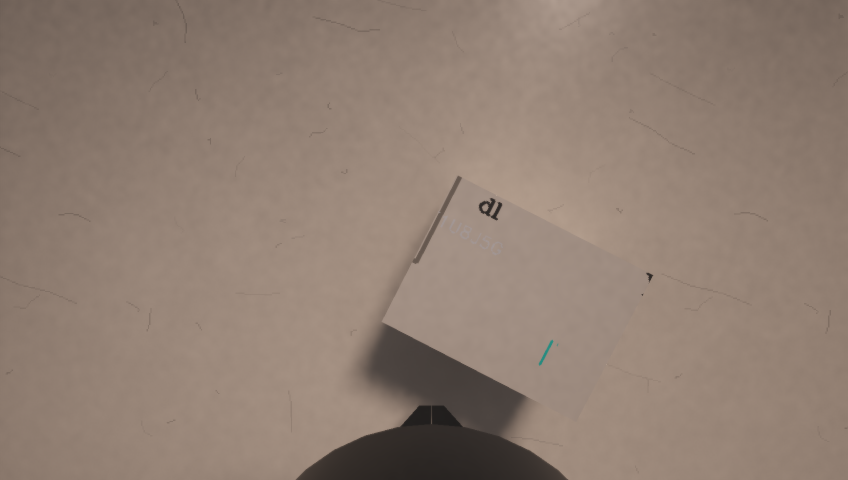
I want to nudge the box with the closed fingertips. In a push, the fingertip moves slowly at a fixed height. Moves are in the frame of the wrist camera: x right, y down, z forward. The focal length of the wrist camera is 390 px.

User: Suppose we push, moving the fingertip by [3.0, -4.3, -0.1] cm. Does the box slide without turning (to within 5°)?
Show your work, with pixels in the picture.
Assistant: The push goes from [431, 414] to [512, 300].
In the picture, it goes mostly up.
The center of mass is at [504, 289]. Projected to the push's height, it's at [499, 285].
The push's line passes right of the center of mass.
Pushing up, right of the center of mass, turns it counterclockwise.
Answer: No
